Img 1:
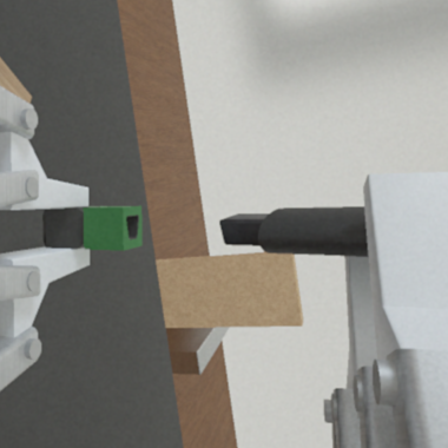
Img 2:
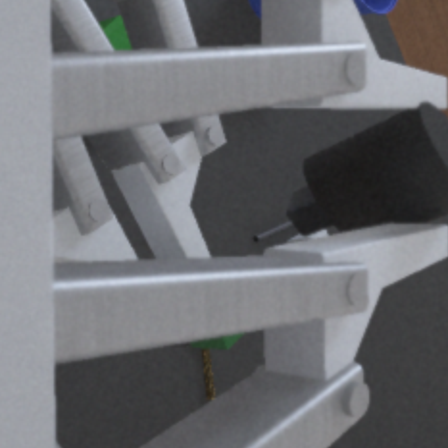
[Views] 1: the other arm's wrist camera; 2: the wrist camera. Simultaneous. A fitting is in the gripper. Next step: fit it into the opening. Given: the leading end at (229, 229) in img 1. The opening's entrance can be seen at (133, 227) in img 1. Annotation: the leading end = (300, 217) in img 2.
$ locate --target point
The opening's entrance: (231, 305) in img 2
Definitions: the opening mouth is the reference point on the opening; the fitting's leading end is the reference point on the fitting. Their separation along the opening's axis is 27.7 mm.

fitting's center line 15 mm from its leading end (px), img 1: (306, 230)
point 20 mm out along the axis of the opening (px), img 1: (210, 227)
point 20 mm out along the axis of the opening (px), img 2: (303, 306)
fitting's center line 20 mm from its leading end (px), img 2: (375, 185)
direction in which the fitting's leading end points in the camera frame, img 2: [-0.74, 0.34, 0.59]
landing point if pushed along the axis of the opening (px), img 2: (199, 223)
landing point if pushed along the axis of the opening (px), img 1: (103, 228)
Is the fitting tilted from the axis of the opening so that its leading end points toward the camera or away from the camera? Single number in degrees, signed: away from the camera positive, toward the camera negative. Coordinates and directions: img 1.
15
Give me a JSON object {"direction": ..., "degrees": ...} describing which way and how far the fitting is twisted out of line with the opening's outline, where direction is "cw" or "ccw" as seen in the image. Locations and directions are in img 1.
{"direction": "ccw", "degrees": 6}
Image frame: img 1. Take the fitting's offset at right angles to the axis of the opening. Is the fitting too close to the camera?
Yes.
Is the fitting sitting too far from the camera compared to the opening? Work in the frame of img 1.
No
